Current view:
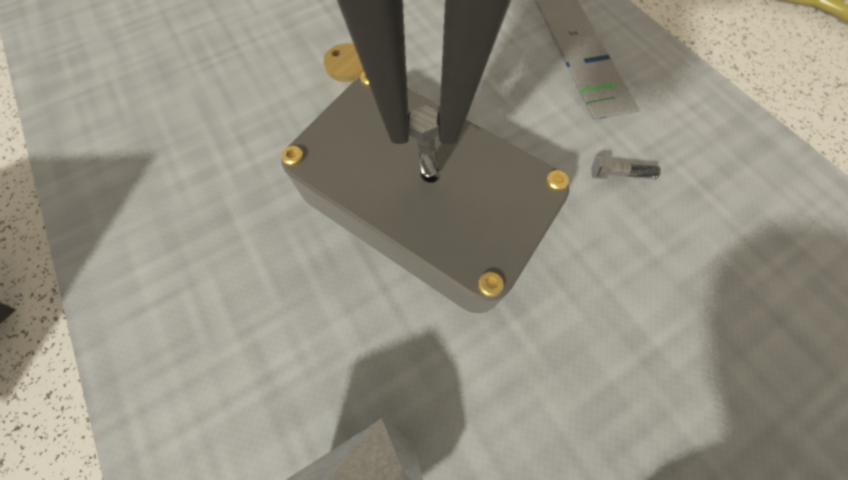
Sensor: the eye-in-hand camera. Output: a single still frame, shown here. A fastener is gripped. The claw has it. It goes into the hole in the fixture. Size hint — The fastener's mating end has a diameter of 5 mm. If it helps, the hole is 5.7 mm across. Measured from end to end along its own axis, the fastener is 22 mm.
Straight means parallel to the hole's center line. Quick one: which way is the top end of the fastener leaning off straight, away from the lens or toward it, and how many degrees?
Away from the lens, 2°

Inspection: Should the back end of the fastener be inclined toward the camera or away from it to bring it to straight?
The back end should be inclined 2° toward the camera.

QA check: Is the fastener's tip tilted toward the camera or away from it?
The tip is tilted 2° toward the camera.

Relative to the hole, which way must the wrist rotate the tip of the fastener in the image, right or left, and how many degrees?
Left, 5 degrees

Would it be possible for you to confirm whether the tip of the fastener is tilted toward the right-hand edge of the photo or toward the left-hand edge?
It is tilted toward the right-hand edge.

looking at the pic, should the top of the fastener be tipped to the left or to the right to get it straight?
right
